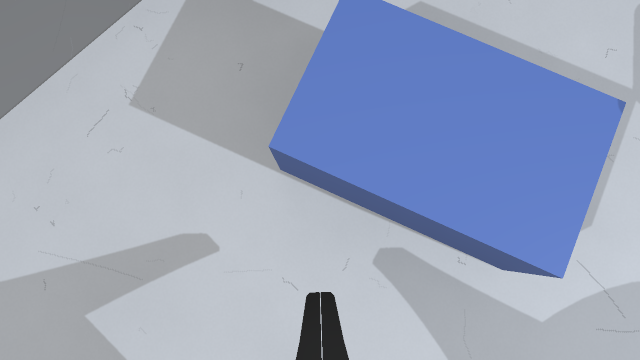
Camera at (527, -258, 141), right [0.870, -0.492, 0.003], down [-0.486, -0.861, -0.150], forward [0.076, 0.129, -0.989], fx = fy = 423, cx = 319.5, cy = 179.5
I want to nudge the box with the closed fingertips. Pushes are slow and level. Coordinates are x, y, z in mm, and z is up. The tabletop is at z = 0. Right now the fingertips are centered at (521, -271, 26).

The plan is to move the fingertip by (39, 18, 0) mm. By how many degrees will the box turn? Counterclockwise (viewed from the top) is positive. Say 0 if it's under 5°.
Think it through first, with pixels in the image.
The push goes from (320, 296) to (411, 168).
In the image, it goes mostly up.
The center of mass is at (431, 140). Projected to the push's height, it's at (439, 132).
The push's line passes through the center of mass.
Pushing up, through the center of mass, slides it with almost no turn.
Answer: 0
